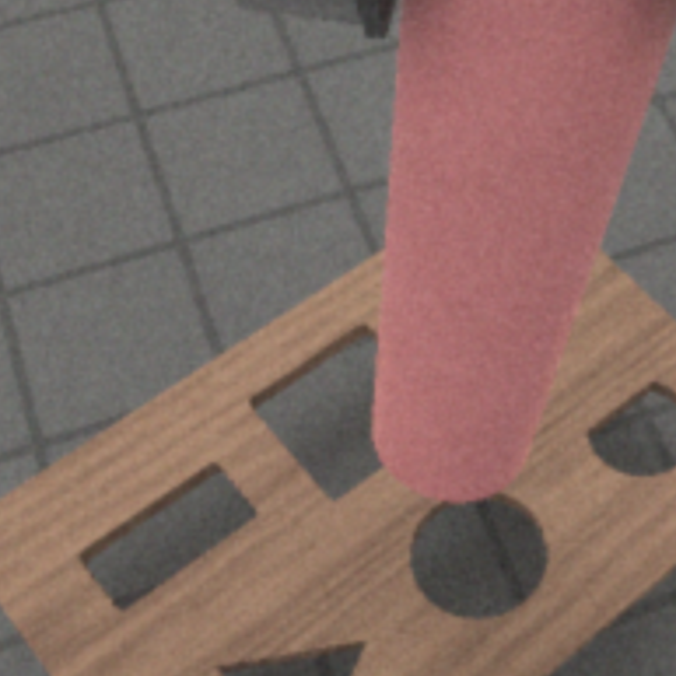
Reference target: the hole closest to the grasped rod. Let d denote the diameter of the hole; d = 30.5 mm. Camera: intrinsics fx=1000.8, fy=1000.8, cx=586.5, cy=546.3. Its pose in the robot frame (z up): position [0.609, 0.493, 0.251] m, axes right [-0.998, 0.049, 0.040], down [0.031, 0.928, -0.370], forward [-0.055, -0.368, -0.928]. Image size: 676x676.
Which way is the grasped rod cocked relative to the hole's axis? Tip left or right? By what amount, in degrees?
11° left
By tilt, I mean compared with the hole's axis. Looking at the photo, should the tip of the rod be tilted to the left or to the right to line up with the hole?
To the right.
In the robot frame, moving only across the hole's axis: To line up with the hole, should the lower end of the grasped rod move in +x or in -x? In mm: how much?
1.3 mm -x
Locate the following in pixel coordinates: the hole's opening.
(478, 553)
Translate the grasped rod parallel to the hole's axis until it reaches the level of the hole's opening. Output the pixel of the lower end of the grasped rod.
(472, 545)
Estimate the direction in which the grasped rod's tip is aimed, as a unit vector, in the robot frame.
[0.19, 0.06, -0.98]
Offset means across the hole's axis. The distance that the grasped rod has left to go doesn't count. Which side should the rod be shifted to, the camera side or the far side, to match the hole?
The camera side, 2.0 mm.
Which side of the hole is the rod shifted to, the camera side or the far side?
The far side, 2.0 mm.
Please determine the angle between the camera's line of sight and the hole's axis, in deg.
22
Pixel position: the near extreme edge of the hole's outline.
(490, 618)
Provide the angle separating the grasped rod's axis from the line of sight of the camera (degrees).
32
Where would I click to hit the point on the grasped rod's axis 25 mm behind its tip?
(470, 345)
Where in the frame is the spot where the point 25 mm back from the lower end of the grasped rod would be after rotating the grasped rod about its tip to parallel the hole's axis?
(438, 352)
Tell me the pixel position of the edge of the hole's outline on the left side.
(409, 564)
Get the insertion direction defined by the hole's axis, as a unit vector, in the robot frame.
[0.00, 0.00, -1.00]
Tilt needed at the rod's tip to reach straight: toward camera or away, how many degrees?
Away, 2°
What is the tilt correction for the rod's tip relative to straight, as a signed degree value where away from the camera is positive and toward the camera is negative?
+2°
